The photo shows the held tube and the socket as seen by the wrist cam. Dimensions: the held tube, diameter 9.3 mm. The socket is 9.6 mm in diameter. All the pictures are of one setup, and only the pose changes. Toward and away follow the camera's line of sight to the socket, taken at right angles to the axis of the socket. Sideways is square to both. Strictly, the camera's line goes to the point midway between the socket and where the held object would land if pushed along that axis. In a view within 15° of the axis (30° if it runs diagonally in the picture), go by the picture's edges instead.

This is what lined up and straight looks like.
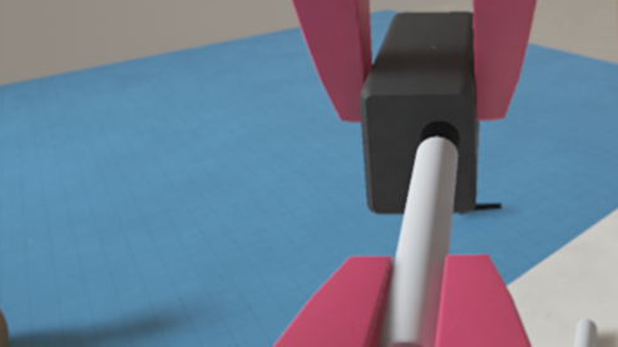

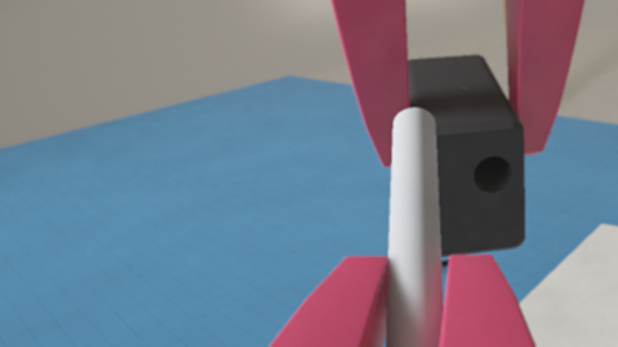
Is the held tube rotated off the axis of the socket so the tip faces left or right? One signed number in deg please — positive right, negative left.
8
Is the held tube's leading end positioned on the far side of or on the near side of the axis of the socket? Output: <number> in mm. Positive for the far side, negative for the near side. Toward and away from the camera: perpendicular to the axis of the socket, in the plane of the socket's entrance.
-22

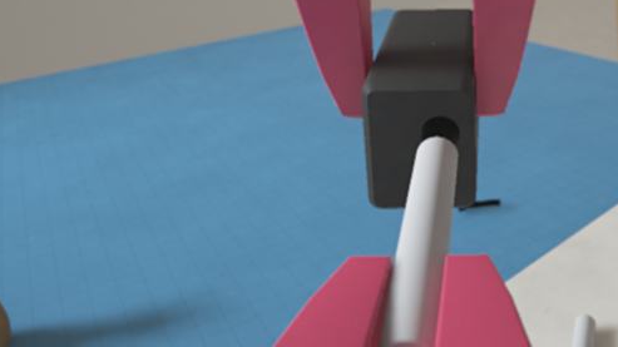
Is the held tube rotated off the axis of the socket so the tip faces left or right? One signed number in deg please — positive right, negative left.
0
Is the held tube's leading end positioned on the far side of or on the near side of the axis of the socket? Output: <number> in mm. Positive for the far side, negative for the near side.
0

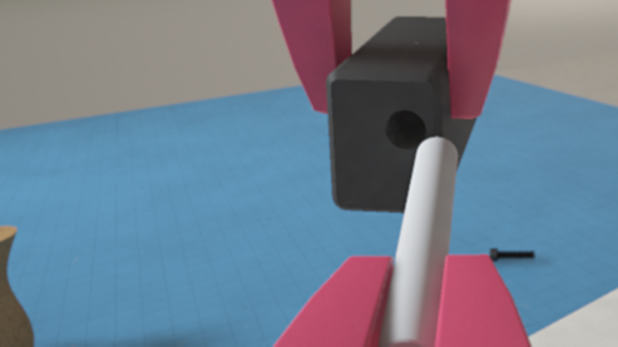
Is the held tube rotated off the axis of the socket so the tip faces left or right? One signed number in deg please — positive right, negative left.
-8
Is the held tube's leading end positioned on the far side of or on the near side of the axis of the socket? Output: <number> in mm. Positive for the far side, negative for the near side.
1

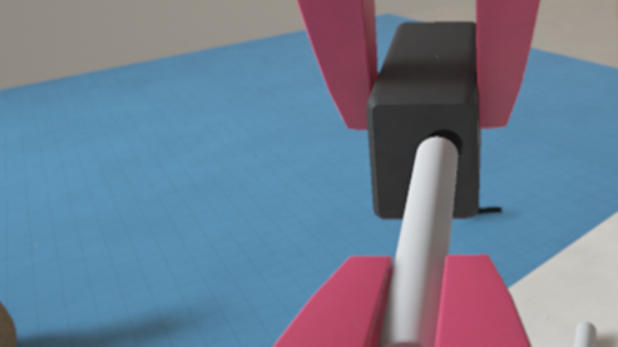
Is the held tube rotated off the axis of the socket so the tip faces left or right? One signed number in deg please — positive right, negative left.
0
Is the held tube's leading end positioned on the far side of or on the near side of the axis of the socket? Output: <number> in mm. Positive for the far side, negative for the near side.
-4

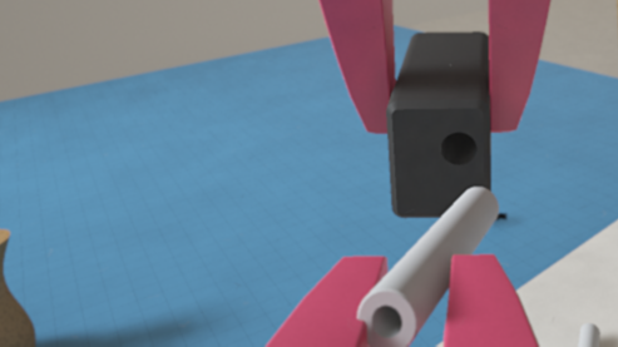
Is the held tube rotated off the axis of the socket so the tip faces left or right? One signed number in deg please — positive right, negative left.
13
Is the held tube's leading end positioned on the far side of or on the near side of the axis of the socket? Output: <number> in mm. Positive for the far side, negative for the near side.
1

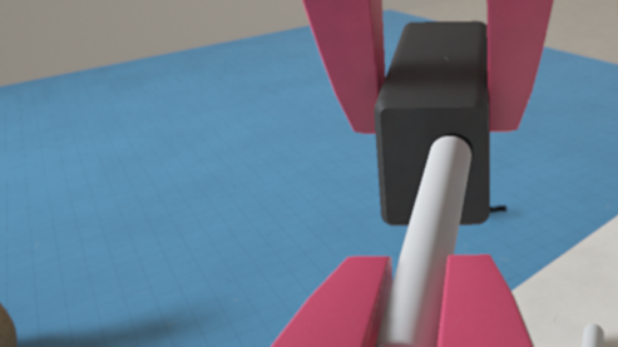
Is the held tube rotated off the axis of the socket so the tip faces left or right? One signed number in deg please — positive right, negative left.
3
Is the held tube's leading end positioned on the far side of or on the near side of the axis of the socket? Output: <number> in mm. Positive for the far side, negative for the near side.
-4

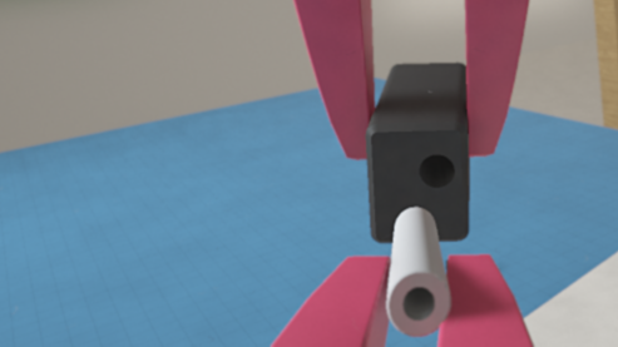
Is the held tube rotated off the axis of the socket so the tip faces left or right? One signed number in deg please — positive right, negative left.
-2
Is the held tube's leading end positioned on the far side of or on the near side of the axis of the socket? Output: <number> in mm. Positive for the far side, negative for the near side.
1
